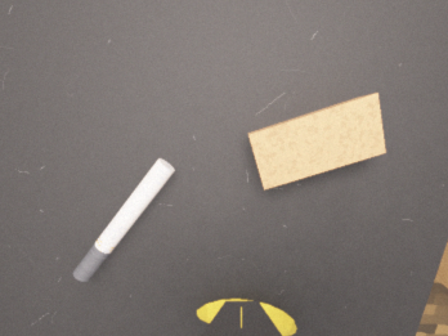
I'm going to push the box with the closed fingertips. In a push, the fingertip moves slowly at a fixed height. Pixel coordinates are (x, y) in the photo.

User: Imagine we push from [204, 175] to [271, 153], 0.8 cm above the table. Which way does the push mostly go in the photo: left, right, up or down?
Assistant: right

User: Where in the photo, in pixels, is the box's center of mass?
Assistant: [312, 142]

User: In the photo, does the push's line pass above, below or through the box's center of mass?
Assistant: Through it

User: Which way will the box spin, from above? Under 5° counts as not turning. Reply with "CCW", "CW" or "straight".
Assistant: straight
